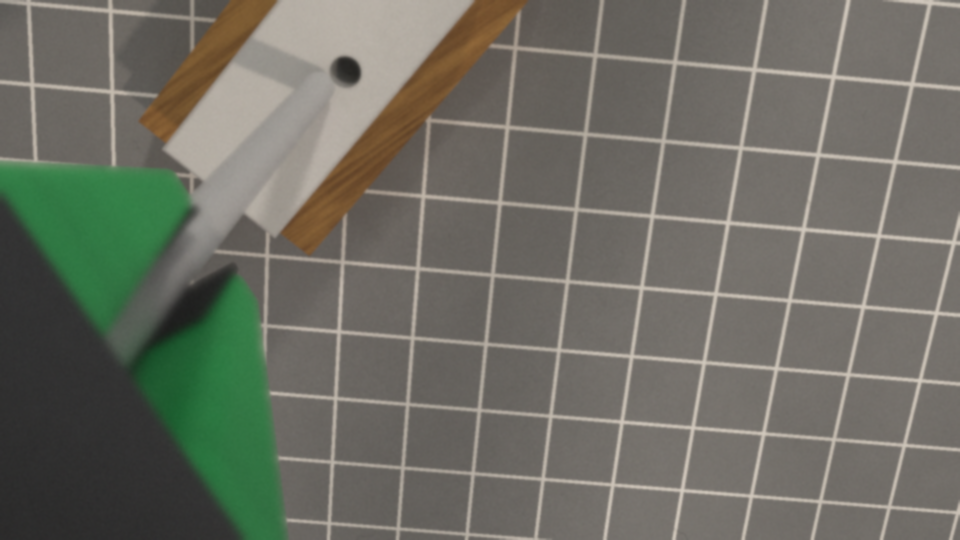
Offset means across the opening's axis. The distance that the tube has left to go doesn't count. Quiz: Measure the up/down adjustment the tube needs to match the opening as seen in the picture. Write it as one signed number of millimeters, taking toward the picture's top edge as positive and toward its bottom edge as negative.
+2.4 mm
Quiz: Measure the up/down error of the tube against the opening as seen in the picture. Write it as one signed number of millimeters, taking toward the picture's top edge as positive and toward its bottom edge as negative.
-2.4 mm
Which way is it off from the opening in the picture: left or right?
Left
